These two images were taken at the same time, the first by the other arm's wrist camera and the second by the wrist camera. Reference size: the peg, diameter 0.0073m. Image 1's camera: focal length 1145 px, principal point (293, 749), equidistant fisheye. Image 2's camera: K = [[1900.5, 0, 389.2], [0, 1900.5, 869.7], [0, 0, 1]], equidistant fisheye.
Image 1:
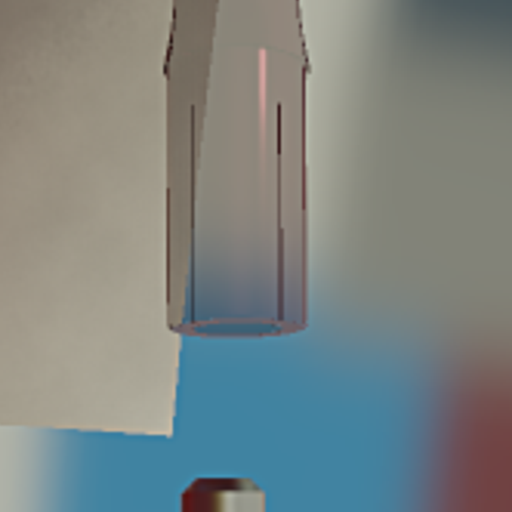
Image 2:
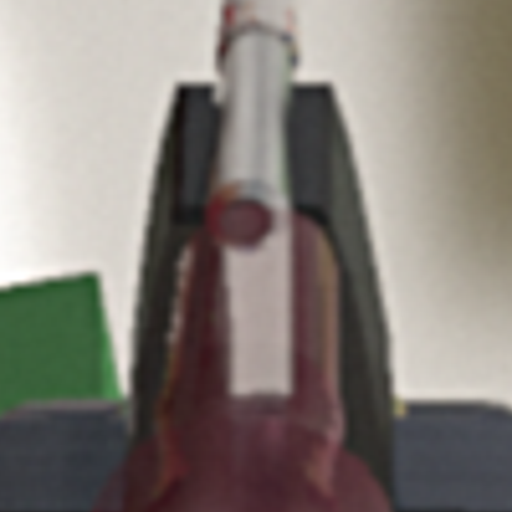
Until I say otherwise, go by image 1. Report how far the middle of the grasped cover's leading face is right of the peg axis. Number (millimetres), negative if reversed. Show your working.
Leading end at (237, 328), peg at (222, 478)
Gap along the axis ≈ 13.5 mm
Pushed straight on, it lands at (236, 478)
Its miss has a component of 13.9 px right
Scale that way ≈ 11.38 px/mm
Offset = 13.9 / 11.38 = 1.2 mm
Answer: 1.2
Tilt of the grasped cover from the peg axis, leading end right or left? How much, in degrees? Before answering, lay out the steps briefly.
Leading end at (237, 328)
20 mm back along its center line: (236, 118)
If it were straight, that would be at (239, 120)
The difference has a component of 2.8 px left
At about 11.09 px/mm, that's 2.8 / 11.09 = 0.3 mm
Its rear end leans asin(0.3 / 20) = 1° that way, so its leading end points right
Answer: right, 1°
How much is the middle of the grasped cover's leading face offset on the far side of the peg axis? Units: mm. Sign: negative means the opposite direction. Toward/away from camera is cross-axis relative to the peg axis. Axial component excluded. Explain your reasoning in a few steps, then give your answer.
Image 1: leading end at (237, 328), peg at (222, 478)
Image 2: leading end at (258, 270), peg at (247, 221)
Let g be the gap along the axis, d the offset away from image 1's camera, and s the offset to the right in image 1
s ≈ 1.2 mm
In image 1 it looks 13.5 mm out along the axis: 1.0 g - 0.04 d = 13.5
In image 2 it looks 4.0 mm out along the axis: 0.39 g - 0.92 d - 0.08 s = 4.0
Solving: g = 13.6 mm, d = 1.3 mm
Answer: 1.3
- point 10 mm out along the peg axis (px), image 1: (223, 365)
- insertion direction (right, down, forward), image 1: [0.00, 0.98, 0.19]
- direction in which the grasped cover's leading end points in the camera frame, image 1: [0.01, 0.98, 0.22]
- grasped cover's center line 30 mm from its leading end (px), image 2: (246, 460)
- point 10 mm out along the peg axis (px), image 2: (245, 267)
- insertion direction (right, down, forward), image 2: [-0.04, -0.68, 0.74]
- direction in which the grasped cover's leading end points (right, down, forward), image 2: [-0.03, -0.69, 0.72]
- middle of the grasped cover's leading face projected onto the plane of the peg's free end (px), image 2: (261, 207)
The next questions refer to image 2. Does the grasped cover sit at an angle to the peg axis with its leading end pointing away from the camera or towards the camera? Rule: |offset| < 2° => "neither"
neither
